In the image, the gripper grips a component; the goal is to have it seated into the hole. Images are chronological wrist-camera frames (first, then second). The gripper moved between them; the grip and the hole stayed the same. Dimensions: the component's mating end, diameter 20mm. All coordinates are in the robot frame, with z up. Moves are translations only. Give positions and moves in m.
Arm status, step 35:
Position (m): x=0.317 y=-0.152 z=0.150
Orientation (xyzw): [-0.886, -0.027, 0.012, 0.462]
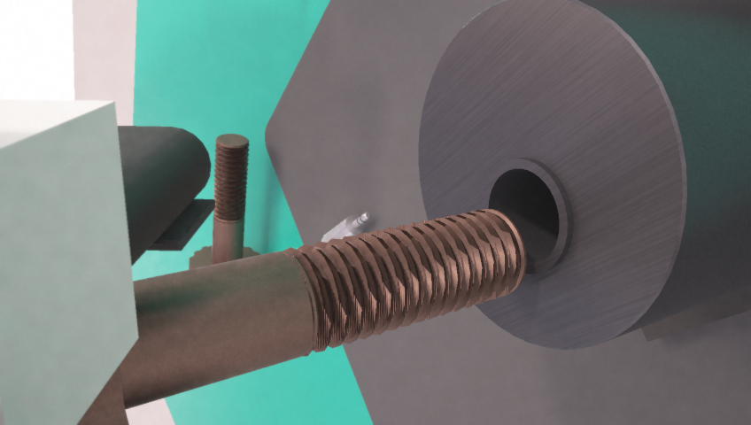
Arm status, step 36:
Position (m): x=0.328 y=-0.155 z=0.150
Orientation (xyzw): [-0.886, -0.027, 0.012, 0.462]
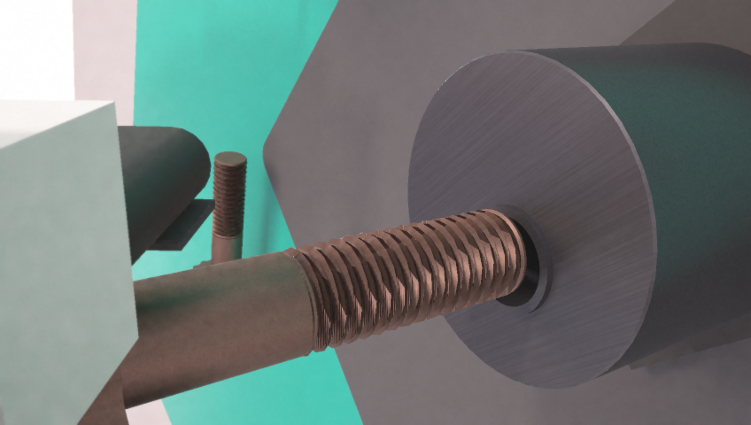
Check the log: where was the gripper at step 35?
x=0.317 y=-0.152 z=0.150
